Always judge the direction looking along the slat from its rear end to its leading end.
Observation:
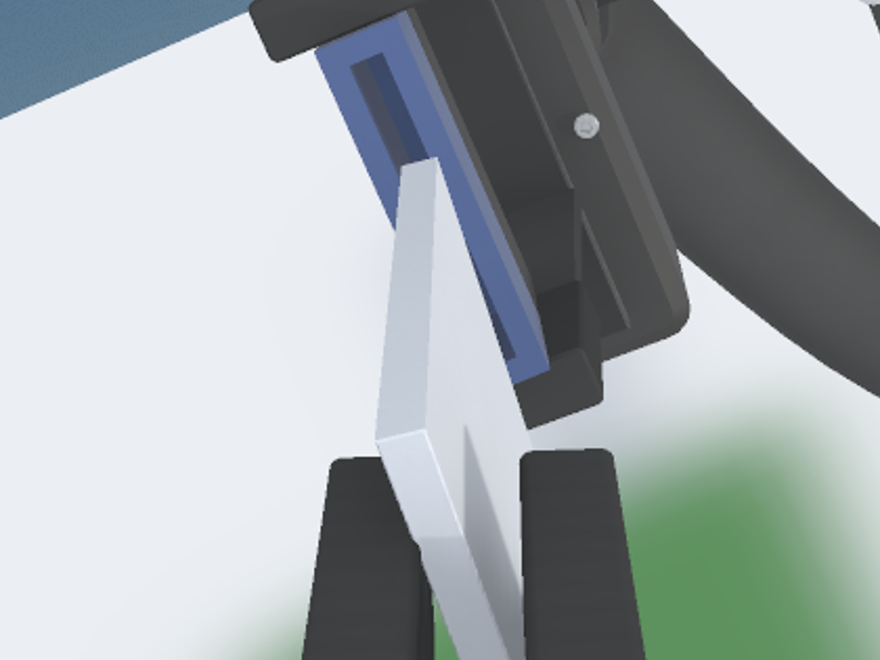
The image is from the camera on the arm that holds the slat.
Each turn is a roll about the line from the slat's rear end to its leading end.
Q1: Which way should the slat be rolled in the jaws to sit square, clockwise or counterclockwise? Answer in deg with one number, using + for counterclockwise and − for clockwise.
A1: -14

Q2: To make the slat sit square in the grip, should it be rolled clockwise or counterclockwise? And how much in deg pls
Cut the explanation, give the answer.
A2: 14 degrees clockwise
